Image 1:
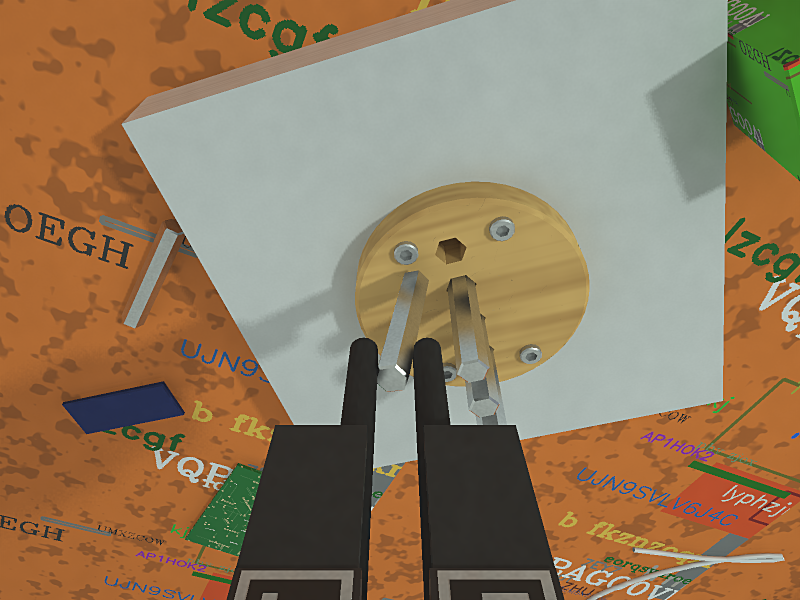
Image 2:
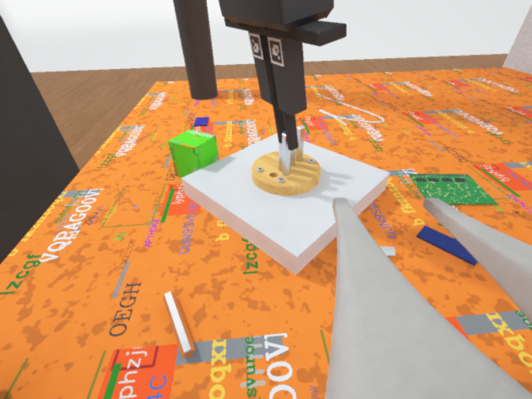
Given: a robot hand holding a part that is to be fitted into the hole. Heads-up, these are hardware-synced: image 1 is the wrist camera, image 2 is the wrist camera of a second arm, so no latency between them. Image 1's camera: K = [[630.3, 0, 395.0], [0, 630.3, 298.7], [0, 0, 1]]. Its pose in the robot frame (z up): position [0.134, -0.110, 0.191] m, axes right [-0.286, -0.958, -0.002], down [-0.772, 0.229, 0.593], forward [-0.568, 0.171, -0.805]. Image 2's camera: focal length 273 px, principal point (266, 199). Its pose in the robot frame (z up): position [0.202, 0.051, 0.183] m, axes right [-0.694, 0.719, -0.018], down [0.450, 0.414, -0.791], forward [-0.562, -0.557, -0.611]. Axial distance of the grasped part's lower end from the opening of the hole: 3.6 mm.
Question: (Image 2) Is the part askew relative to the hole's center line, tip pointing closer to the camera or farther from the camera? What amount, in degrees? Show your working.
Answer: If it were straight, the part would be seen about 58° from end-on
It's seen about 47° from end-on
Its back end leans 58 - 47 = 11° closer to the camera, so its tip points farther from the camera
Answer: 11° farther

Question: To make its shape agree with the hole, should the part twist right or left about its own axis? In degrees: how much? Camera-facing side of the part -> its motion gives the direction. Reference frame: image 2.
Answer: 1° right

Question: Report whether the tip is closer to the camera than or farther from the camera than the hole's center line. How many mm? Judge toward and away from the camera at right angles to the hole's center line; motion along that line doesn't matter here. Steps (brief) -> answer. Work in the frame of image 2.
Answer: Image 2: tip at (286, 174), hole at (273, 174)
Image 1: tip at (415, 281), hole at (450, 251)
Let g be the gap along the axis, d the offset away from image 2's camera, and s the offset to the right in image 2
s ≈ 11.9 mm
In image 2 it looks 0.6 mm out along the axis: 0.84 g + 0.54 d - 0.01 s = 0.6
In image 1 it looks -11.0 mm across the axis (right is positive): 0.75 d - 0.66 s = -11.0
Solving: g = 3.6 mm, d = -4.2 mm
Answer: 4.2 mm closer

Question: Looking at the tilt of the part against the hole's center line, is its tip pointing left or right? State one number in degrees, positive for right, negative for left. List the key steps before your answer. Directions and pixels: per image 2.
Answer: Tip at (286, 174)
30 mm back along its center line: (286, 148)
If it were straight, that would be at (287, 144)
The difference has a component of 0.7 px left
At about 1.17 px/mm, that's 0.7 / 1.17 = 0.6 mm
Its back end leans asin(0.6 / 30) = 1° that way, so its tip points right
Answer: 1
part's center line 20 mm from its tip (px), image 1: (406, 318)
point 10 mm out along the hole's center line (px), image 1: (453, 271)
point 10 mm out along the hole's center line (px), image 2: (273, 165)
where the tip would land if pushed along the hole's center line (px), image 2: (286, 177)
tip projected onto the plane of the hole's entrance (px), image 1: (414, 274)

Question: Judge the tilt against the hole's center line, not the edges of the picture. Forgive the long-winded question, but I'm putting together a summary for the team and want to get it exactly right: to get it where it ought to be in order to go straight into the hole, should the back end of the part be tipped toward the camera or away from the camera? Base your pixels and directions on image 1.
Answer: Away

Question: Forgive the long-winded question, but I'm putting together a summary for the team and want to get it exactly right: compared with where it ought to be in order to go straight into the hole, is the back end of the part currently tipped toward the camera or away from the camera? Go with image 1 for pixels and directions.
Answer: Toward
